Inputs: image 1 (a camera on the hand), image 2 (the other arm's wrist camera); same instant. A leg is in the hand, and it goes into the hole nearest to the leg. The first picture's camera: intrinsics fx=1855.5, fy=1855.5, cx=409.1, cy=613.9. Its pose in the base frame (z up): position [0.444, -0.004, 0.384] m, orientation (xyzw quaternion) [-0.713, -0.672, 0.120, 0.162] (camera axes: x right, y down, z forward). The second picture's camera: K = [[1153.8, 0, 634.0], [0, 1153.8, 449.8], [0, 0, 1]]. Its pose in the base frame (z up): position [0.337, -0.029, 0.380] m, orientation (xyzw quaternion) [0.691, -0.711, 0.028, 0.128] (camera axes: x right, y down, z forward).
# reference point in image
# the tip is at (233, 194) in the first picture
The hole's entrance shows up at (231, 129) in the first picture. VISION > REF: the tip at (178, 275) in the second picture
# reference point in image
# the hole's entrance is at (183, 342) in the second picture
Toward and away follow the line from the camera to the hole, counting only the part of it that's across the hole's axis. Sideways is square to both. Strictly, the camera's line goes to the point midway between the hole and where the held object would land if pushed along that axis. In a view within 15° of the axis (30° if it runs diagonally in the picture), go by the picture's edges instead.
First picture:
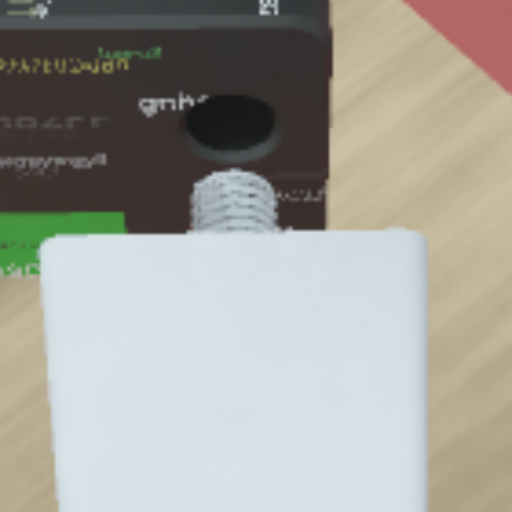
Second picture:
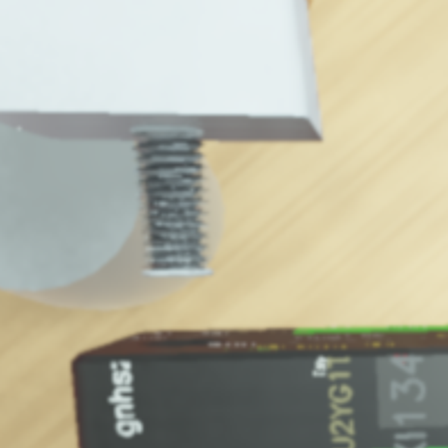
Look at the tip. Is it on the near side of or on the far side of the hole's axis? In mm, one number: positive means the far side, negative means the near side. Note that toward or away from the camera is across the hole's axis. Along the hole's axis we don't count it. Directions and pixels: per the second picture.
0.0
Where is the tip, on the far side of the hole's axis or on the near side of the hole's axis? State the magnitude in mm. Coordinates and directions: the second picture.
0.0 mm
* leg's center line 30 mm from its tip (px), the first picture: (243, 471)
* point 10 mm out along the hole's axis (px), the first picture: (234, 214)
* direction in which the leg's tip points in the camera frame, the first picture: [-0.07, -0.91, 0.42]
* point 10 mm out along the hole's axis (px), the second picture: (176, 255)
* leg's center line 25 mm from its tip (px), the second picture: (161, 49)
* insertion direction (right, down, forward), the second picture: [0.01, 0.98, 0.18]
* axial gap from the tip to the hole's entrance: 7.8 mm
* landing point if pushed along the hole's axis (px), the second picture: (183, 342)
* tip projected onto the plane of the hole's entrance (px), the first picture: (231, 129)
